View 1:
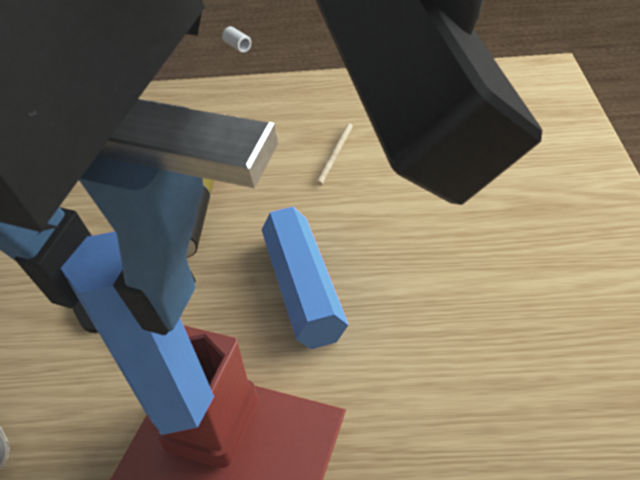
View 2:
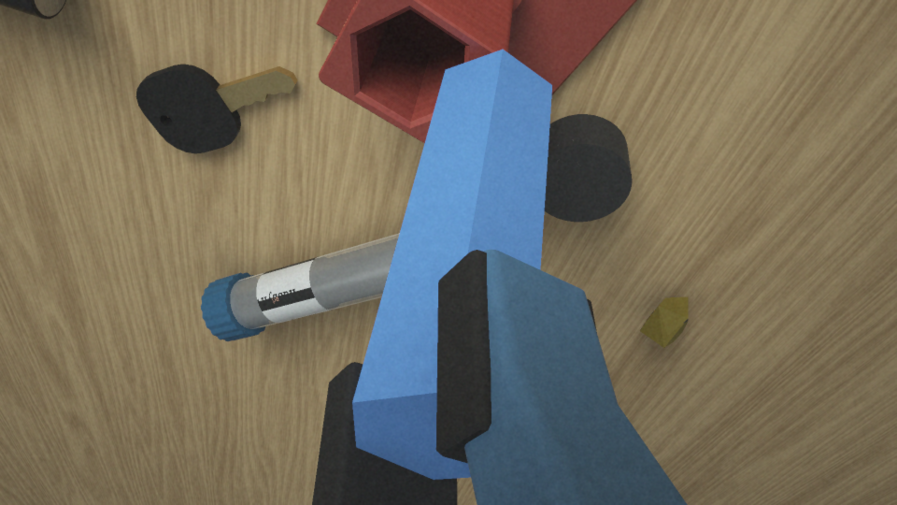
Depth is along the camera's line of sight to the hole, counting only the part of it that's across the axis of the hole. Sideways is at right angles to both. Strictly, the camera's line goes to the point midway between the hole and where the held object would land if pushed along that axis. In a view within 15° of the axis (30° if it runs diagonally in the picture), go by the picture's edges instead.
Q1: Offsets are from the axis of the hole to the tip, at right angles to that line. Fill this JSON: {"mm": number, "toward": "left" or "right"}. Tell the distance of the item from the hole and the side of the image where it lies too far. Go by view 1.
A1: {"mm": 8.4, "toward": "left"}

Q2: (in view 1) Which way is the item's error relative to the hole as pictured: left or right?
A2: Left

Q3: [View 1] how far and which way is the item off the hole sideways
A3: 8.4 mm left

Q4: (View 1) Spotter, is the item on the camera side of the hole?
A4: Yes

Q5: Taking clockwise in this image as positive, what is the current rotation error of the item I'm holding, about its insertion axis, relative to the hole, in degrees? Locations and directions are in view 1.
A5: +2°

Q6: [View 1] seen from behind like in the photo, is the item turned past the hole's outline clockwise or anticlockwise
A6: clockwise

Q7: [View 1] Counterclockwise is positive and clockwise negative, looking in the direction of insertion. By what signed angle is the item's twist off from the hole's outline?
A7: -2°

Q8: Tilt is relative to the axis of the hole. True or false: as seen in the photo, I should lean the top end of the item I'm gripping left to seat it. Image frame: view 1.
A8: False

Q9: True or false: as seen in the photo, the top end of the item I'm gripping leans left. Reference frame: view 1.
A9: True

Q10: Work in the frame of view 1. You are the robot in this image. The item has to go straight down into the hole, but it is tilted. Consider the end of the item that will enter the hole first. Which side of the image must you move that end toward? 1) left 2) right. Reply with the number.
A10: 1

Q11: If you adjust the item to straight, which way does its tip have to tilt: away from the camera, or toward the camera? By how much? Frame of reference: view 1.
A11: Away from the camera, 2 degrees
